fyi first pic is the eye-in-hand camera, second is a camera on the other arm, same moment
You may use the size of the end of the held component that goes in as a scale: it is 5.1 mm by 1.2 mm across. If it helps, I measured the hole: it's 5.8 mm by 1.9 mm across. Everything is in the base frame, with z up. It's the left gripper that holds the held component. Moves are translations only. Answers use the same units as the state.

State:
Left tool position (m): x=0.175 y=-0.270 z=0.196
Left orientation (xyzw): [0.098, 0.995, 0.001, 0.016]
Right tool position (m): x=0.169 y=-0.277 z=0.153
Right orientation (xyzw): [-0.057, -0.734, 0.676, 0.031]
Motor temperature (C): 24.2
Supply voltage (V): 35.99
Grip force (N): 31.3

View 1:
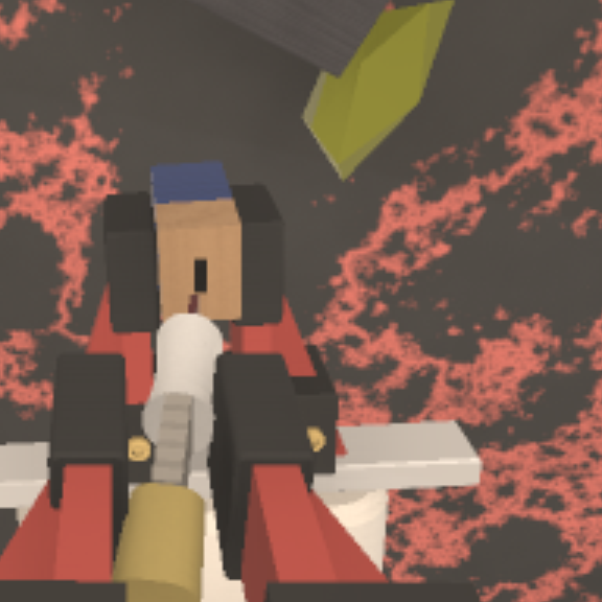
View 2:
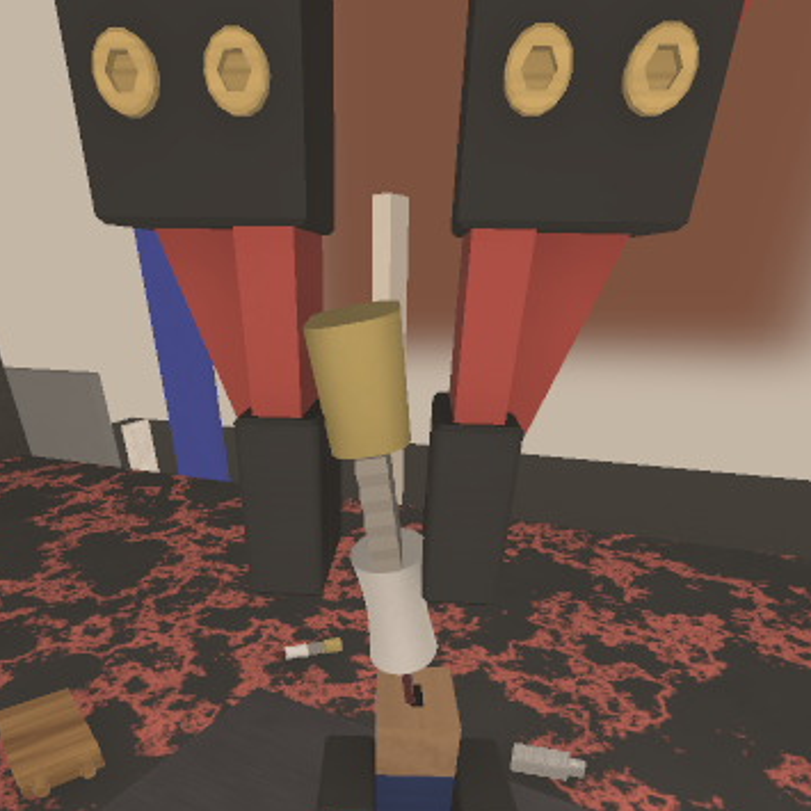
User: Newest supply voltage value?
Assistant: 35.99 V
